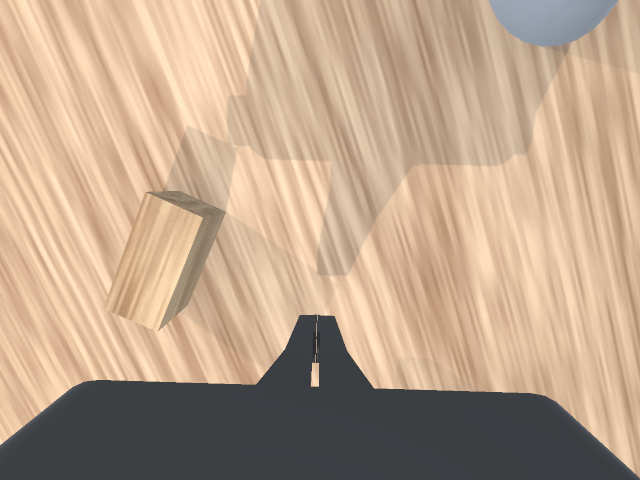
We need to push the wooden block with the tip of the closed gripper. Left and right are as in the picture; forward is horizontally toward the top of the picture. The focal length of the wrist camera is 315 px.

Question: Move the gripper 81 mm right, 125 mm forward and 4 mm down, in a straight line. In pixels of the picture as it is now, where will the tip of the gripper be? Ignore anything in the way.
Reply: (511, 43)

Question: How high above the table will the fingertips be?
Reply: 23 mm

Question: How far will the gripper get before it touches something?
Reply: All the way
